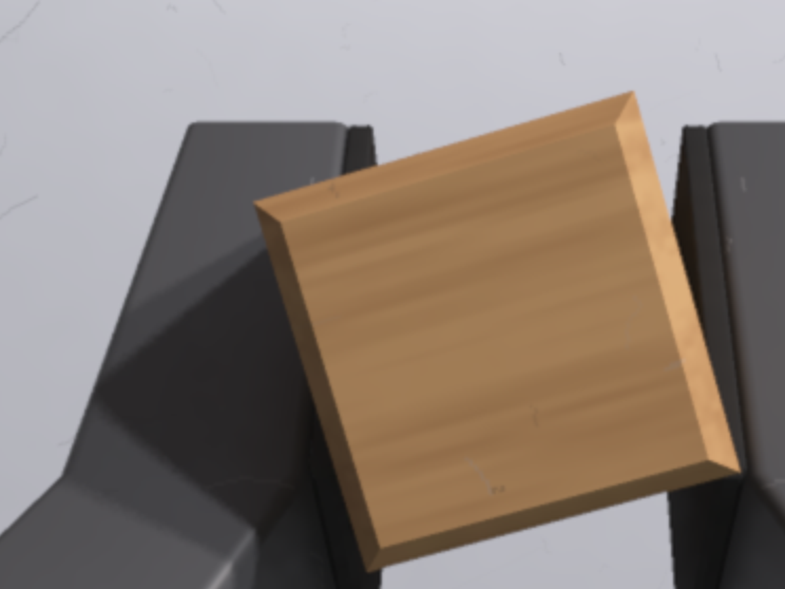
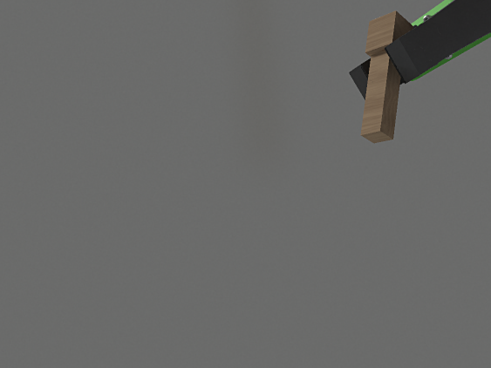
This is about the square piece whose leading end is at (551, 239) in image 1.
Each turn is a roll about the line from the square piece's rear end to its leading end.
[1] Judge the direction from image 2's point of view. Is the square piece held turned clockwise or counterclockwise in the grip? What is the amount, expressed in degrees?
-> Clockwise, 16 degrees
